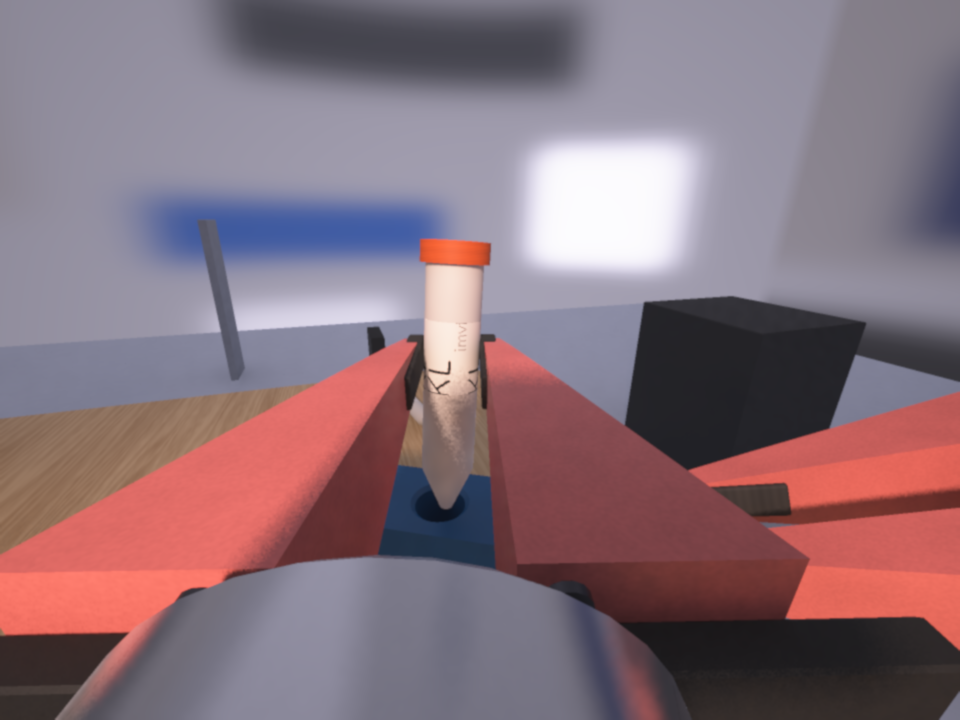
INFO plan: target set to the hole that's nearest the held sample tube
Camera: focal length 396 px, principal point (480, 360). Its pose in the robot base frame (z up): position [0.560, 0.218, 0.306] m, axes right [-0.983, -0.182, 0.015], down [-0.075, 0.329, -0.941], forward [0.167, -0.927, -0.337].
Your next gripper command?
Tilt the held sample tube's upper end 3° to the left and 5° toward the viewer, pivoting on its tip. Move the held sample tube 2.7 mm to the left and 7.2 mm away from the viewer. Then slide it straight in.
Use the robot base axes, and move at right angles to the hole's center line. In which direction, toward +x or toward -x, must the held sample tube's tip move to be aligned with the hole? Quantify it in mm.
+x, 4.6 mm
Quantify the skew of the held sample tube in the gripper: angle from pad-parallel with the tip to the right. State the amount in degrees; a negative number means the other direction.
-3
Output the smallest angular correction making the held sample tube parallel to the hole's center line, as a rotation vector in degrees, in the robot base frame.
[-5, 1, 0]
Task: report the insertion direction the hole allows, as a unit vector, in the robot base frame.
[0.00, 0.00, -1.00]
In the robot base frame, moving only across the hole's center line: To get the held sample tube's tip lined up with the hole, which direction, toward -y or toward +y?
-y
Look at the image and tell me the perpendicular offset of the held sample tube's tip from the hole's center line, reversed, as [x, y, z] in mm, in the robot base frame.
[4.6, -6.2, 0.0]
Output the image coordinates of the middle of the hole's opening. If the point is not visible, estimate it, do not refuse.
(440, 501)
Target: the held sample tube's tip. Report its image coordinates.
(446, 505)
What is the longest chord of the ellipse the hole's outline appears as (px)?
50 px
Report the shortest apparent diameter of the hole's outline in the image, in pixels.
33 px
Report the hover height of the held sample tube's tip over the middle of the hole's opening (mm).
3.5 mm
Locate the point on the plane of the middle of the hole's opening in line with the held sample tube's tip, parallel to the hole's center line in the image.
(446, 511)
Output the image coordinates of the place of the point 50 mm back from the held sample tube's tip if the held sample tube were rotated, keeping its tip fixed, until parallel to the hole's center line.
(444, 404)
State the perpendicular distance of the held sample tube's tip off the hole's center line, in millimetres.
7.7 mm
